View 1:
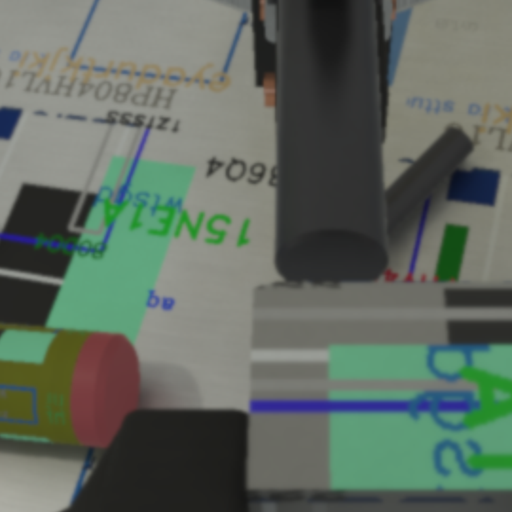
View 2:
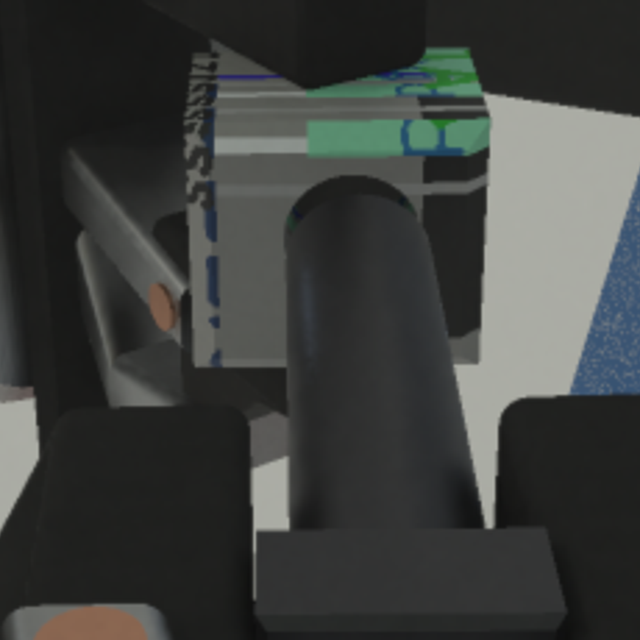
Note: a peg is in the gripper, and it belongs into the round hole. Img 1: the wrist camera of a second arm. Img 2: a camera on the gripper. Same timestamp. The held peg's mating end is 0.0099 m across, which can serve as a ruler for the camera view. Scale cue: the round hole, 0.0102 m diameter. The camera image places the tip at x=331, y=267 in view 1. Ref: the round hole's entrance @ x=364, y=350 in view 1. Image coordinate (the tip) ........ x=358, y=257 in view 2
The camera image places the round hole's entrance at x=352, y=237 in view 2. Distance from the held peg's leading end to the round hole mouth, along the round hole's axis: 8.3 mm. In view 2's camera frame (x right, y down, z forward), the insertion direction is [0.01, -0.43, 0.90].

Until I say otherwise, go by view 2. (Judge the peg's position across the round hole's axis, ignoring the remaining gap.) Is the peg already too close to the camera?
Yes
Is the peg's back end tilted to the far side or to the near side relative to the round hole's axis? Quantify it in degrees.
0°
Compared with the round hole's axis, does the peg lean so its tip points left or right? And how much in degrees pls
0°
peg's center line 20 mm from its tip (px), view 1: x=328, y=95
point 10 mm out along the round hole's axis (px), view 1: x=360, y=250
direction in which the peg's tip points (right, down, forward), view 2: [0.01, -0.43, 0.90]
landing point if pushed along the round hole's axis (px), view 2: x=352, y=206
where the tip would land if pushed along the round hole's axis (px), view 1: x=332, y=350
